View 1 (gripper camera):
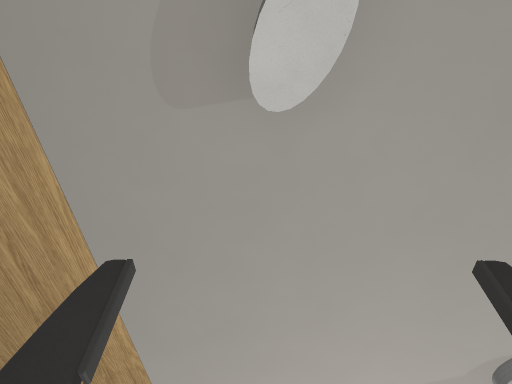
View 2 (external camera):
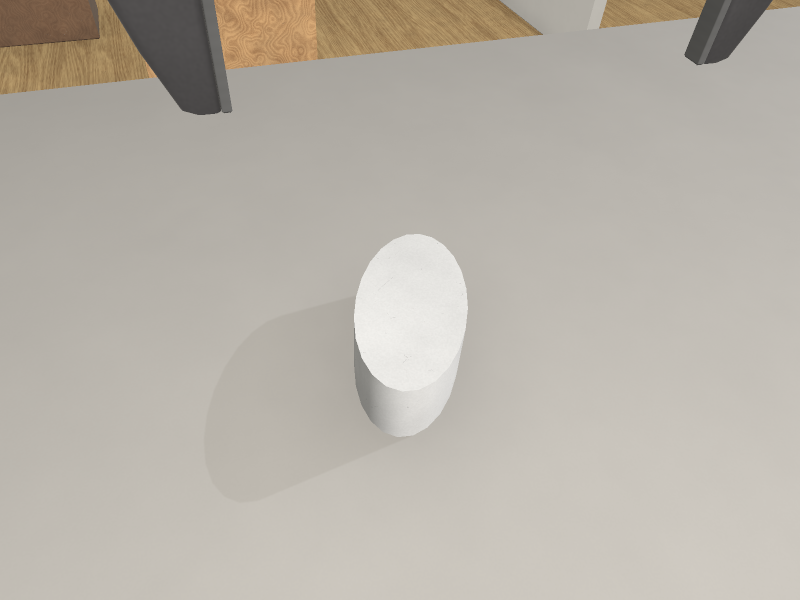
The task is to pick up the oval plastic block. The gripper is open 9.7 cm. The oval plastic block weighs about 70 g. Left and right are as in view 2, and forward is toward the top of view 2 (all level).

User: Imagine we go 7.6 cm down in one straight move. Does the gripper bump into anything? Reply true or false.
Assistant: false
